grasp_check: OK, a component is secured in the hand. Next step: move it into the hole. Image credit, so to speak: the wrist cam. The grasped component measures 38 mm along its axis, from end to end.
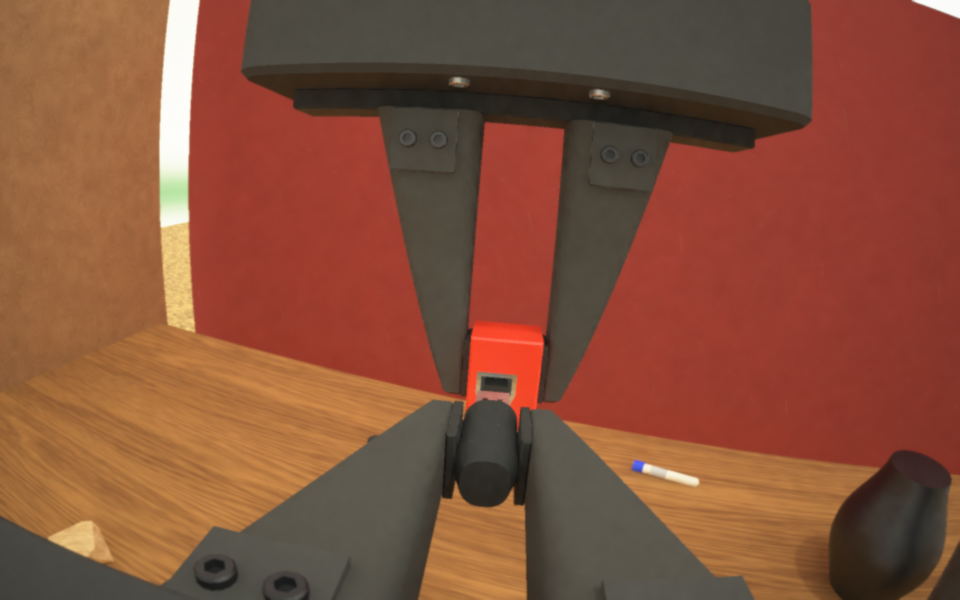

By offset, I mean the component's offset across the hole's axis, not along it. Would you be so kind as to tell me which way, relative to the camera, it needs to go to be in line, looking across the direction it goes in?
Away from the camera

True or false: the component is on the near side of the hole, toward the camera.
True
